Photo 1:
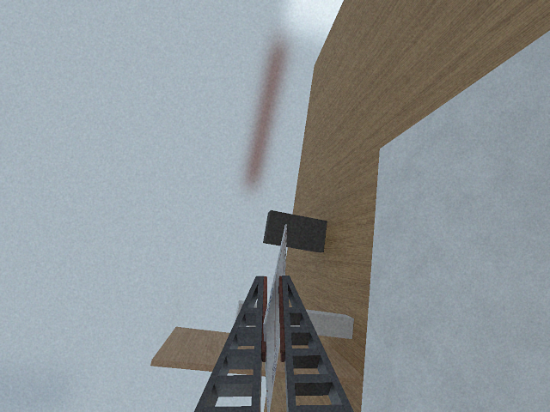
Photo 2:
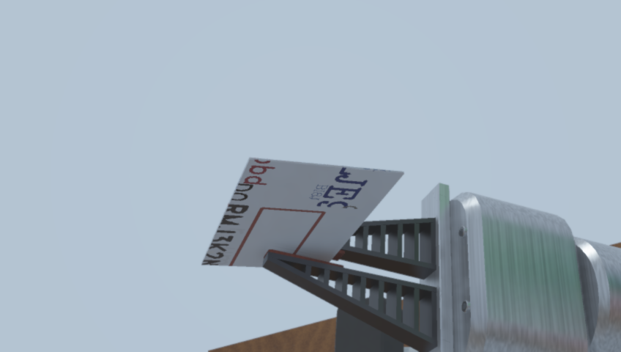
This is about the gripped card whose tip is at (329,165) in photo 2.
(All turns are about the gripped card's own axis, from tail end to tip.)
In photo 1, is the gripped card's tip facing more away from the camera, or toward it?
Away
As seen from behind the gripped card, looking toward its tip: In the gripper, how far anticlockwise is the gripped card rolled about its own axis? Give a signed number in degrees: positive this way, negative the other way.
-10
